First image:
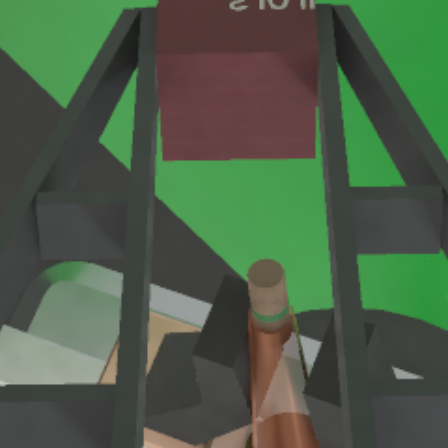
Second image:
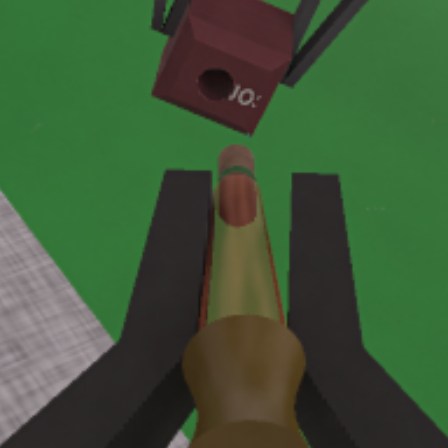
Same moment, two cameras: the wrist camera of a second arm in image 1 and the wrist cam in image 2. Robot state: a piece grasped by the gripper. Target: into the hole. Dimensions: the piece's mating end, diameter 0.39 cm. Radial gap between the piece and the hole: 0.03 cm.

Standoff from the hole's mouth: 20.4 mm
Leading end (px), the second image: (235, 159)
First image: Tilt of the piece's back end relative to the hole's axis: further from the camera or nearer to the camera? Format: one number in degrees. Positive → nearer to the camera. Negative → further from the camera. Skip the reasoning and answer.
1
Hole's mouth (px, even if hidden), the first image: (233, 121)
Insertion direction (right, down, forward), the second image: [0.04, -0.38, 0.92]
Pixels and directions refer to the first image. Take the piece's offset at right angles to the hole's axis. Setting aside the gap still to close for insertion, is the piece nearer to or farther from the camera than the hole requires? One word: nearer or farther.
nearer
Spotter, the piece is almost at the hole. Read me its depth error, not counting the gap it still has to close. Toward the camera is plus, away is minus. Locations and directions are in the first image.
+2.6 mm
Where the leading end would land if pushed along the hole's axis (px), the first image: (265, 141)
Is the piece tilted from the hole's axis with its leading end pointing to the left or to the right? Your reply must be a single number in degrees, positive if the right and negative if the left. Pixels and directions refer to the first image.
-5
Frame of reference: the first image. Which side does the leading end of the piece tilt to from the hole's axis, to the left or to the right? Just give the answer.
Left
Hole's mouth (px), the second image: (215, 85)
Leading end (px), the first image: (265, 273)
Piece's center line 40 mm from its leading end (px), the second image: (246, 420)
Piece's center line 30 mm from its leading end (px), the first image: (287, 434)
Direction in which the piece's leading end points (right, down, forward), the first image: [-0.10, -0.73, -0.68]
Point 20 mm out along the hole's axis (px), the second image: (201, 166)
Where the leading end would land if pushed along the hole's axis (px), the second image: (245, 76)
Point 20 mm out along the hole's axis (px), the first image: (236, 250)
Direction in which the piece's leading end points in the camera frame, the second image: [-0.04, -0.40, 0.91]
